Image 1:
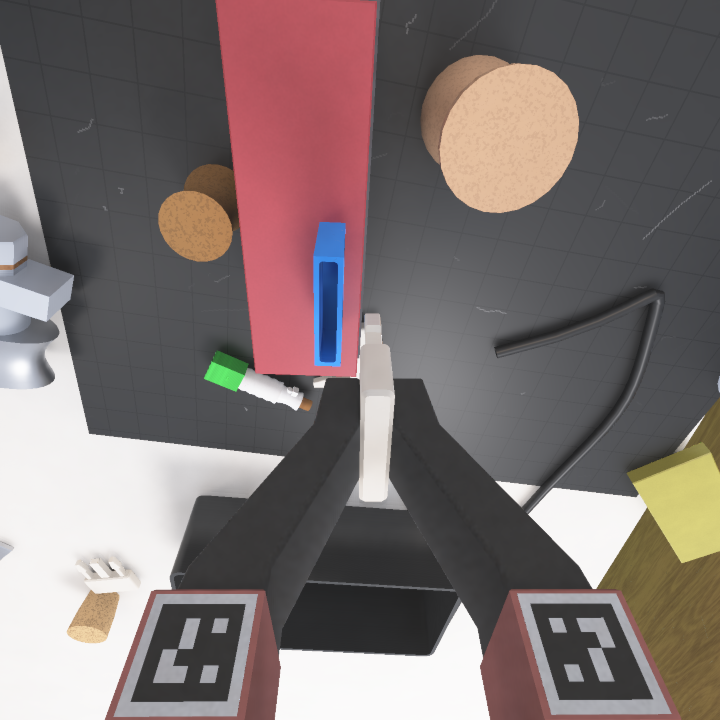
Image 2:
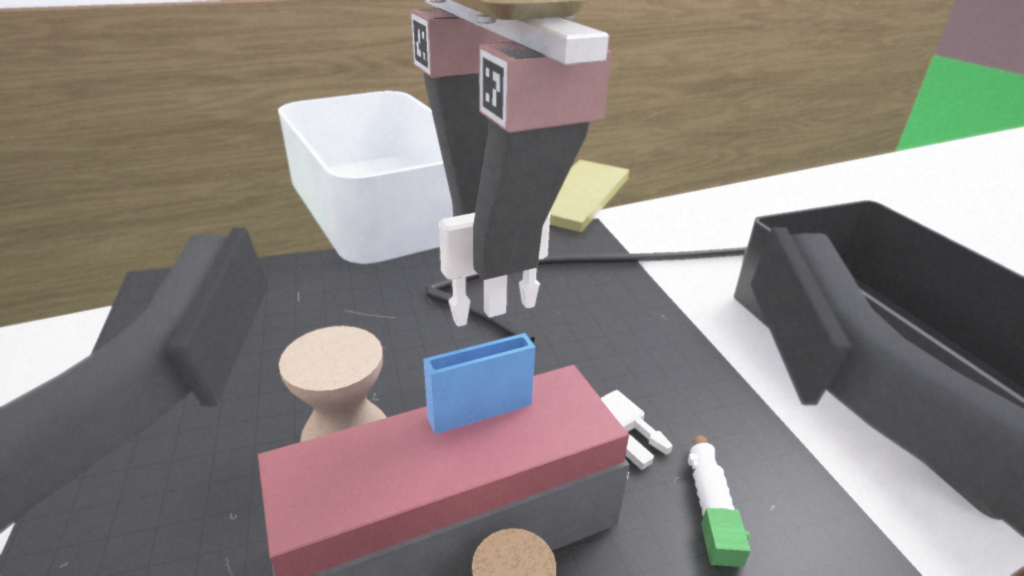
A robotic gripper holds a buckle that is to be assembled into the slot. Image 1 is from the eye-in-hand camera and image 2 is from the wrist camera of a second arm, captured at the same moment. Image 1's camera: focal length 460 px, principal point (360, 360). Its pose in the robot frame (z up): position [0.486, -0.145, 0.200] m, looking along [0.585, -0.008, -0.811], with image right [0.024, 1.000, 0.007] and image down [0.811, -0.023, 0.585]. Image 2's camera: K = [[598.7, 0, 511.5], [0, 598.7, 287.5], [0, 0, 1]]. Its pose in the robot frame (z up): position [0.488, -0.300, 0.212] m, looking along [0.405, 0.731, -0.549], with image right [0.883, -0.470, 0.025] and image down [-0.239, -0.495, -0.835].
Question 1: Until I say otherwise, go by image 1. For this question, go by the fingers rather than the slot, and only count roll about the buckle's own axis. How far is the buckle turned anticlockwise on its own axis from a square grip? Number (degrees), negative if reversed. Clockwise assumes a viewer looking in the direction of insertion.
0.0

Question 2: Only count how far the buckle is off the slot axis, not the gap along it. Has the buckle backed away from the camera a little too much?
Yes

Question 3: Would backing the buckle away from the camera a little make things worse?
Yes

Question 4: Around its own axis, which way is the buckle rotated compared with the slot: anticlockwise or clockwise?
anticlockwise

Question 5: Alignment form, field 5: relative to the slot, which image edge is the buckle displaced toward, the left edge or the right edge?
Right edge
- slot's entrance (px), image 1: (328, 315)
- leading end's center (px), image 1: (370, 356)
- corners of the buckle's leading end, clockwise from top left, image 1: (364, 313), (380, 313), (376, 394), (362, 394)
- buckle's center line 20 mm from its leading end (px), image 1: (372, 398)
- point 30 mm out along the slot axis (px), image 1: (322, 376)
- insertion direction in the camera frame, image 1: [-0.01, -0.59, 0.81]
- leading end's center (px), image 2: (494, 312)
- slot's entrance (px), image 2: (480, 352)
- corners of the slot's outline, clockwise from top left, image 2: (429, 360), (523, 336), (529, 345), (434, 370)
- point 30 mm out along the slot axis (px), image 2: (479, 279)
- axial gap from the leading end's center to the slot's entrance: 4.9 mm
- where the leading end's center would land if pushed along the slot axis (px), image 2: (494, 323)
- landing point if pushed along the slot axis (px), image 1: (370, 347)

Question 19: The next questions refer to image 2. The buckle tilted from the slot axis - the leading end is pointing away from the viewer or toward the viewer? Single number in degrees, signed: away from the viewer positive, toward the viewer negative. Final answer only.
0.0
